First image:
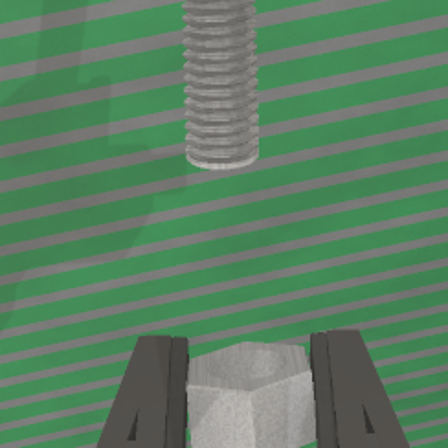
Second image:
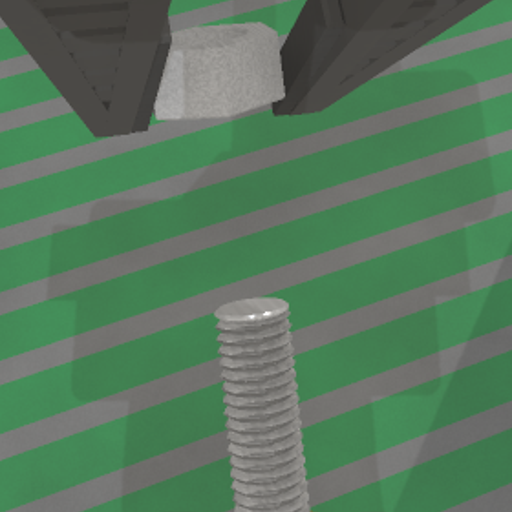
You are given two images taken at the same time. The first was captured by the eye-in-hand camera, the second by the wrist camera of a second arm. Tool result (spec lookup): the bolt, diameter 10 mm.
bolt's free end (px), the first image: [222, 157]
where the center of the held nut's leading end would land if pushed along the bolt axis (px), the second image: [237, 315]
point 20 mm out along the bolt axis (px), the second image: [235, 153]
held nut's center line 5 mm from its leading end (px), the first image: [251, 403]
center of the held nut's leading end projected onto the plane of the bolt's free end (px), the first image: [243, 165]
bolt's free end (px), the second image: [251, 306]
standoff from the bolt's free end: 27 mm
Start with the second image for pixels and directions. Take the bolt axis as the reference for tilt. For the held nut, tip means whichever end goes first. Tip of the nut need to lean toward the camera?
Yes
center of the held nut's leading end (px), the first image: [247, 364]
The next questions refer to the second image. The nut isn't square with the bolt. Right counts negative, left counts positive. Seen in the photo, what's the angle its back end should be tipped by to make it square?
-2°
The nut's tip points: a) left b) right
b
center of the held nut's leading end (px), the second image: [215, 102]
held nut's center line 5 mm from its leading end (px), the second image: [210, 63]
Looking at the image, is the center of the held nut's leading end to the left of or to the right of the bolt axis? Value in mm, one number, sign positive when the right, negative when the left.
-2
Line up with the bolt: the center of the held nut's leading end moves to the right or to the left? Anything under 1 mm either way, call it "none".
right
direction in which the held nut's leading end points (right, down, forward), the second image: [0.12, 0.97, 0.20]
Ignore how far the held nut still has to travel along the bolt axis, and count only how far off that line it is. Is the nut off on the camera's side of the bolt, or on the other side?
the camera's side
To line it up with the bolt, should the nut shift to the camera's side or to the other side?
the other side
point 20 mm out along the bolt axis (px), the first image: [226, 301]
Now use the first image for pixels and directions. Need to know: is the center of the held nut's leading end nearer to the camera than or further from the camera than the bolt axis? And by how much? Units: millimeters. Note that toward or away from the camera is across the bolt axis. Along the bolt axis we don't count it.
nearer, 3 mm
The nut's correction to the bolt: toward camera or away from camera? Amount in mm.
Away from camera, 3 mm.
